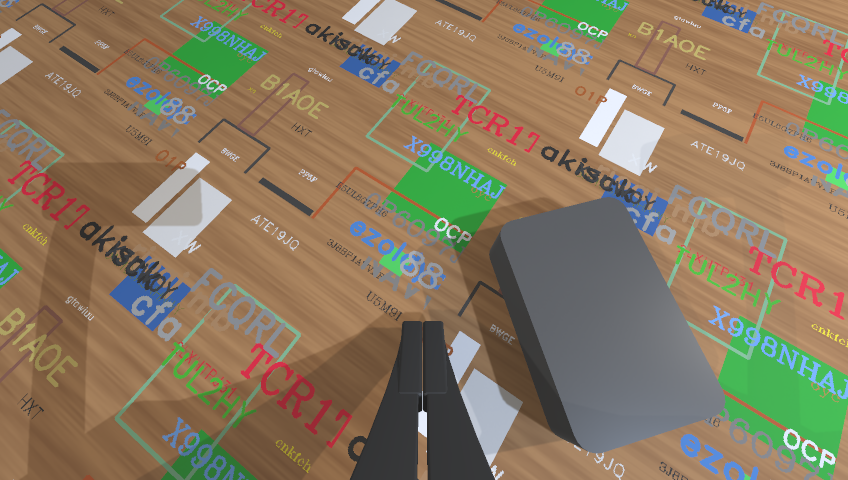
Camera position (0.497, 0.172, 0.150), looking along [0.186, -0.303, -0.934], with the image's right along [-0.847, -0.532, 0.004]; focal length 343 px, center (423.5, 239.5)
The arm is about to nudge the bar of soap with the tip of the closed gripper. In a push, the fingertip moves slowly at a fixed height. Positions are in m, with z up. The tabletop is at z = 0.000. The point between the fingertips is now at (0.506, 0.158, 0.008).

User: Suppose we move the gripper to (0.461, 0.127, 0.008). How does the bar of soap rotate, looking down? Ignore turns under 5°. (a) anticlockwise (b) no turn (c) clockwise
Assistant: b

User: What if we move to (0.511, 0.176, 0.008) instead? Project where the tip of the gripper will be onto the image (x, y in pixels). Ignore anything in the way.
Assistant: (387, 361)
